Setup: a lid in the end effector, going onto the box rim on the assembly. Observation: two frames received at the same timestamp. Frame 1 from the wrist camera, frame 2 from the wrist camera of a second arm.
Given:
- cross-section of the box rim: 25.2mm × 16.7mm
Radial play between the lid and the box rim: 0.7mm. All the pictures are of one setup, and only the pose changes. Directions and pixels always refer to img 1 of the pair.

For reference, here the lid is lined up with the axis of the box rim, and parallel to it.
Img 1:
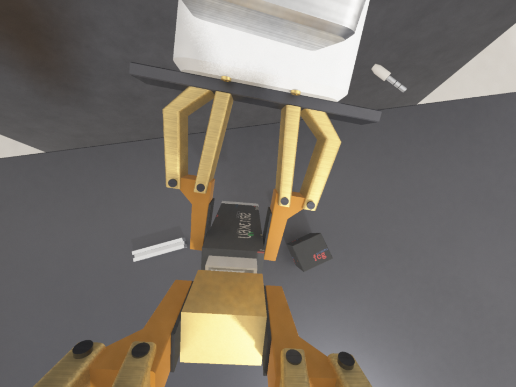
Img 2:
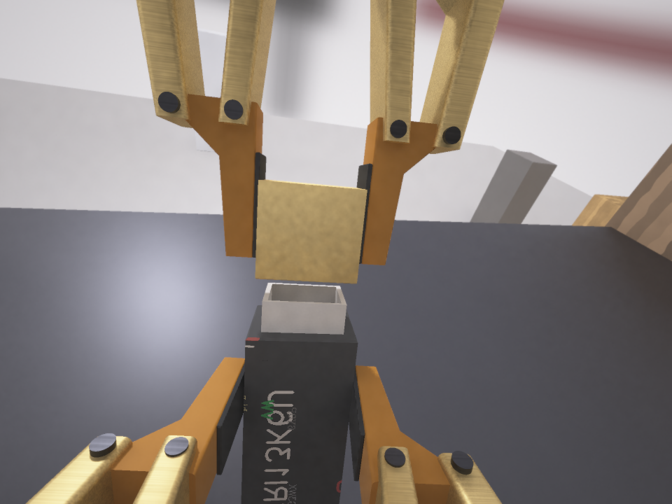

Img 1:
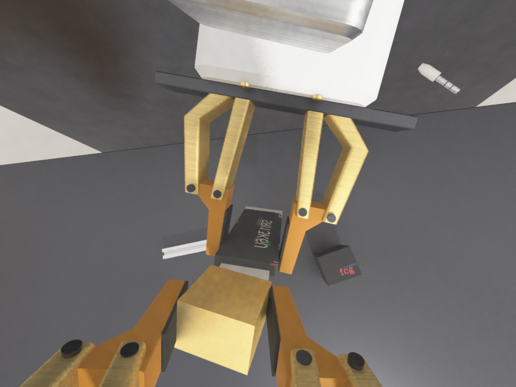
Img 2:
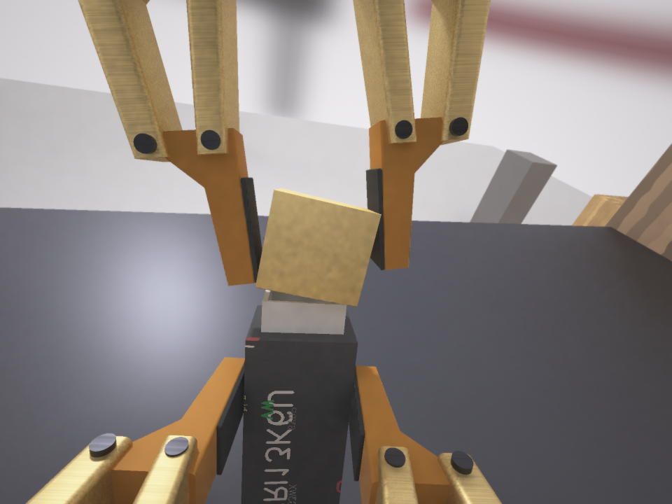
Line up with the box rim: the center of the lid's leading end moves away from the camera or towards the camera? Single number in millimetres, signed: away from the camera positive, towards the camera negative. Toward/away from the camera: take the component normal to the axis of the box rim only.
2.6
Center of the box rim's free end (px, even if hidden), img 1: (240, 293)
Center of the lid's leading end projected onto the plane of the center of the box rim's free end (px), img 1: (239, 287)
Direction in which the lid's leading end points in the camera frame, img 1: [0.26, -0.19, 0.95]
